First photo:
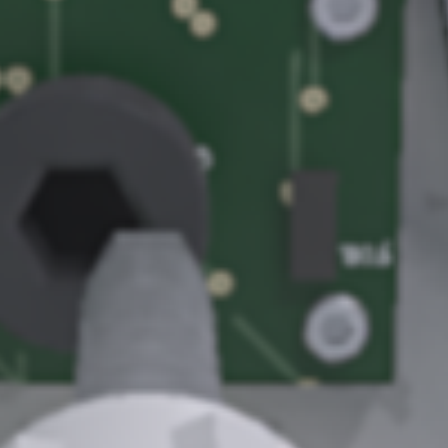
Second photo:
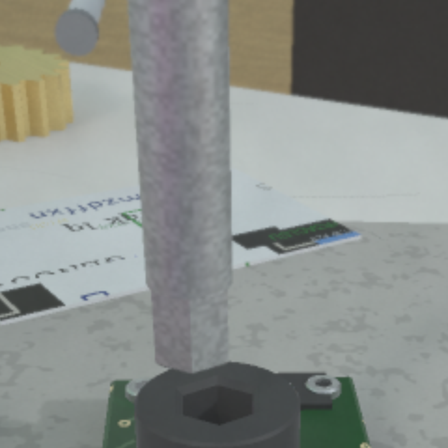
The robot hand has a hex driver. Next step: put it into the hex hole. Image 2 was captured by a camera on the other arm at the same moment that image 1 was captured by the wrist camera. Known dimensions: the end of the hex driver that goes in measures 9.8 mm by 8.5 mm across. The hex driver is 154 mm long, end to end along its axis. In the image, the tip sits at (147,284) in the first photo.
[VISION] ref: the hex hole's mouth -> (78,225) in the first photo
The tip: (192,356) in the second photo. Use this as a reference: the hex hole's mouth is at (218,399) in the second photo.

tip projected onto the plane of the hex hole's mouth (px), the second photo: (194,423)
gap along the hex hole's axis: 9.5 mm
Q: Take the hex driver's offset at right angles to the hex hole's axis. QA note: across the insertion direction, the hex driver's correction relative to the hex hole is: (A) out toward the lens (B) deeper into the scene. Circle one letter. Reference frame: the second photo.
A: B
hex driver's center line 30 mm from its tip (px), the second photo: (182,105)
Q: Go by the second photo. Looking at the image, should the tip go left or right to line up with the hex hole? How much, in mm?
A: right, 3.1 mm
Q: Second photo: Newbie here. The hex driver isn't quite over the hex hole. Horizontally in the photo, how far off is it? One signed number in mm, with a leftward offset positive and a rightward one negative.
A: +3.1 mm
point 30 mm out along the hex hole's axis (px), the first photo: (63,294)
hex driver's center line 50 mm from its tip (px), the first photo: (147,437)
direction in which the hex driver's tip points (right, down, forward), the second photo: [-0.06, 0.84, 0.54]
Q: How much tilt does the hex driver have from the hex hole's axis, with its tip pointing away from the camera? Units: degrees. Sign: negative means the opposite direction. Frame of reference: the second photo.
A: +1
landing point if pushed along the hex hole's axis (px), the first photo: (148,263)
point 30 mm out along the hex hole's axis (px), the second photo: (214,174)
